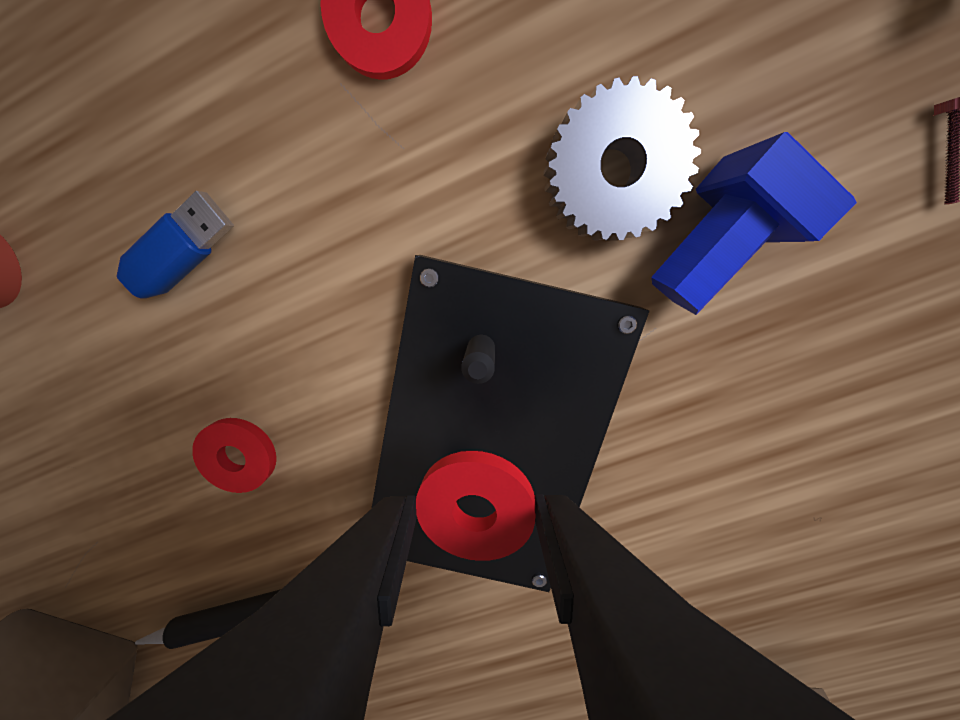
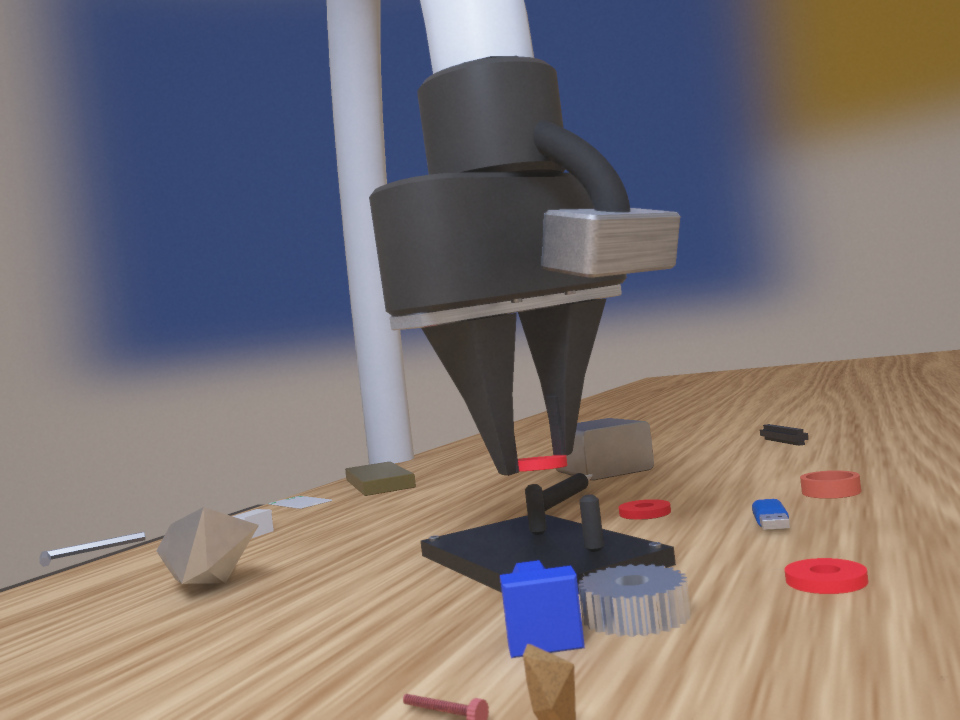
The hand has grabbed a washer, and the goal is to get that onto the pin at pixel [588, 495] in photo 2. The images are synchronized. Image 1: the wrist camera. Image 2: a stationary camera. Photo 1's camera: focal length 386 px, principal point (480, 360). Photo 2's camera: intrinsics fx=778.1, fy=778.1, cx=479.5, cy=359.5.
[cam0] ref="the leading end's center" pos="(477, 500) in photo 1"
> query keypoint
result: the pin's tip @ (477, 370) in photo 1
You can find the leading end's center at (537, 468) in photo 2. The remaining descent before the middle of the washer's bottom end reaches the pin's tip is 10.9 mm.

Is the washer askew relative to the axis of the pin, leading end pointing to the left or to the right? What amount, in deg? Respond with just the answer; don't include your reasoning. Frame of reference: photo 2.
1.0 degrees left
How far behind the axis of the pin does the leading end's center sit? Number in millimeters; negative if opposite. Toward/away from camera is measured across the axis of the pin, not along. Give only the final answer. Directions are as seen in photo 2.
21.1
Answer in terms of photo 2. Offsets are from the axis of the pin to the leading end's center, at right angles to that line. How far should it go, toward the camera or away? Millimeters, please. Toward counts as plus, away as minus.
+21.1 mm
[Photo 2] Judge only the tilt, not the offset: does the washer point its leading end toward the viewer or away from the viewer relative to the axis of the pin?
Toward
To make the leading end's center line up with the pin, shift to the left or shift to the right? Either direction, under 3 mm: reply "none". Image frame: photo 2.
Right
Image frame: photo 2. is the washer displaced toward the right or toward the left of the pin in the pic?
toward the left
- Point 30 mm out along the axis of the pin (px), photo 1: (468, 421)
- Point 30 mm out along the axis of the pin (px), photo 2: (580, 428)
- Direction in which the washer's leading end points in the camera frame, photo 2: [0.09, 0.99, -0.08]
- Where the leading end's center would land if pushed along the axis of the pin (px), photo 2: (539, 491)
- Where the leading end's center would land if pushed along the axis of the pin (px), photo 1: (479, 475)
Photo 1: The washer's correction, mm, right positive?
-3.5 mm
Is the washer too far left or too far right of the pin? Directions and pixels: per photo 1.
right
